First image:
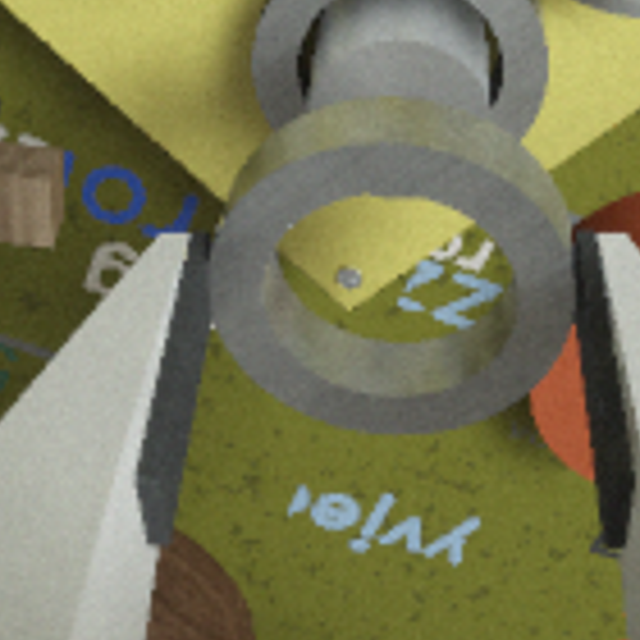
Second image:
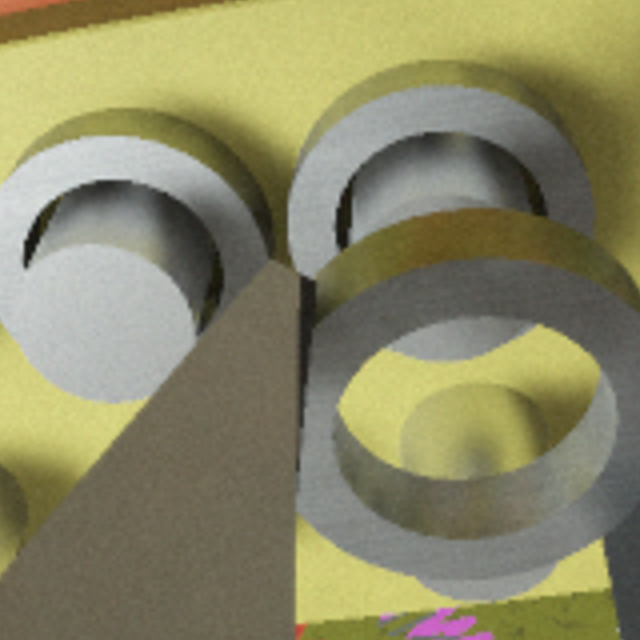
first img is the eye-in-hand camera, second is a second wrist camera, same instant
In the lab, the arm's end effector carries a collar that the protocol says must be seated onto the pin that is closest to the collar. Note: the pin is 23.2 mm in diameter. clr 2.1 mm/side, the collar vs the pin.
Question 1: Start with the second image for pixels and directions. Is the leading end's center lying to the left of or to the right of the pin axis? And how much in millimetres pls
Right, 2 mm
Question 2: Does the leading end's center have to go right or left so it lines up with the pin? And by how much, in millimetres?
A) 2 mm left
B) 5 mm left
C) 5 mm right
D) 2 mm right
A
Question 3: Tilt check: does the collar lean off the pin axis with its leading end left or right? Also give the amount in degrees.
Left, 2°
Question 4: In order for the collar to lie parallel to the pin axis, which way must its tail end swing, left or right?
Left
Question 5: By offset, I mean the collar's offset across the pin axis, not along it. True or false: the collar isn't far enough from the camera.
True
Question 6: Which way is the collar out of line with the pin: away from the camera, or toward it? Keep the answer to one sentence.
It is out of line toward the camera.
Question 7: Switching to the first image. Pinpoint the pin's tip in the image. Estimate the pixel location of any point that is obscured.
(398, 122)
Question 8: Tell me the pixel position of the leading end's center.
(396, 248)
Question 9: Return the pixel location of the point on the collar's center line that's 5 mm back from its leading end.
(392, 275)
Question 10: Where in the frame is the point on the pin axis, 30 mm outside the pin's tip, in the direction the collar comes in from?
(393, 266)
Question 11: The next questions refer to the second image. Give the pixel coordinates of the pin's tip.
(445, 281)
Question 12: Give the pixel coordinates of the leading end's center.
(467, 377)
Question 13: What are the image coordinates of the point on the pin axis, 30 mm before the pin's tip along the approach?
(456, 437)
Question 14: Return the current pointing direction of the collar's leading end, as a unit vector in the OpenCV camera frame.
[-0.08, -0.58, 0.81]
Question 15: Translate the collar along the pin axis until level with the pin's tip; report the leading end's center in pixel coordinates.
(457, 264)
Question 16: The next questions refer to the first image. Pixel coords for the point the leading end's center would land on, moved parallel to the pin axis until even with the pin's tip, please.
(399, 140)
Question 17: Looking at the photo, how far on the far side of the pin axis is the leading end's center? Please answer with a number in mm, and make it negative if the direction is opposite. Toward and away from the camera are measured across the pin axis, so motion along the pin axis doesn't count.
+3
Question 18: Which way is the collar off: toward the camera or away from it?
Away from the camera, 3 mm.
